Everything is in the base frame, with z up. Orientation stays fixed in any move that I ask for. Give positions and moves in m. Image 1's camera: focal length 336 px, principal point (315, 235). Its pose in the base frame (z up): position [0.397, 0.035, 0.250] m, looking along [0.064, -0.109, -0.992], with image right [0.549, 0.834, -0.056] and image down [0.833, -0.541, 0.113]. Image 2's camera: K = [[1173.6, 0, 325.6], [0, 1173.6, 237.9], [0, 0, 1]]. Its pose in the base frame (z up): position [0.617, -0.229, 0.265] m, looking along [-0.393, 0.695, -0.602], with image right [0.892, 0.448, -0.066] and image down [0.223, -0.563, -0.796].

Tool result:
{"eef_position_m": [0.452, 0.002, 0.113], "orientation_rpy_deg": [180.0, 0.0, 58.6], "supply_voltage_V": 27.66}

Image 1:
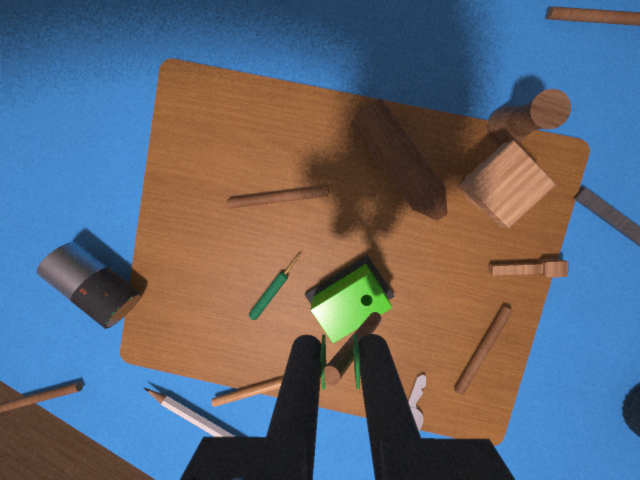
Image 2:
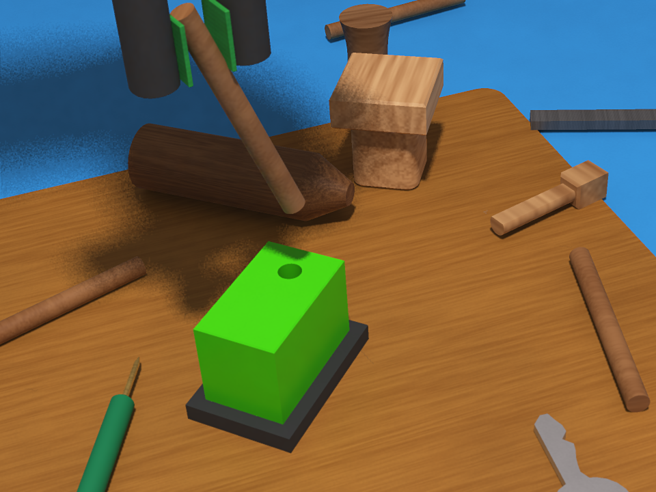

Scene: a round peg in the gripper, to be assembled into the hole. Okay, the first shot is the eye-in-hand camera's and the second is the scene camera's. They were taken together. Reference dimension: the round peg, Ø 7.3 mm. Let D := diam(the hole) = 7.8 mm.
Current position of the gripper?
[0.452, 0.002, 0.113]
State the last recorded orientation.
[180.0, 0.0, 58.6]
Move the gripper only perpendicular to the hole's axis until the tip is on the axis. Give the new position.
[0.449, 0.001, 0.113]
